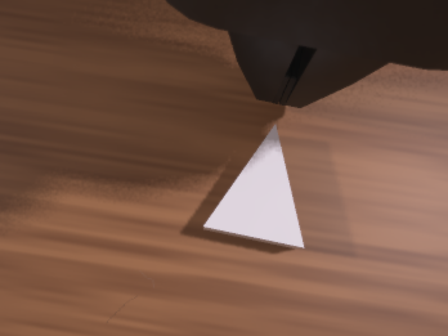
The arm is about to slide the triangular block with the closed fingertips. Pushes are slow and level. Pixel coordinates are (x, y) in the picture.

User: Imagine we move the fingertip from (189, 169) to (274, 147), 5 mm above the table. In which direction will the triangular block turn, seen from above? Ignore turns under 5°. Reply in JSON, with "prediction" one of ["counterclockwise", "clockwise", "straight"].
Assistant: {"prediction": "clockwise"}

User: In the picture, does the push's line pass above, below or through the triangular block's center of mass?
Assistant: Above it

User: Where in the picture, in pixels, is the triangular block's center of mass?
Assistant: (258, 201)

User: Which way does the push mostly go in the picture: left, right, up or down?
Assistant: right
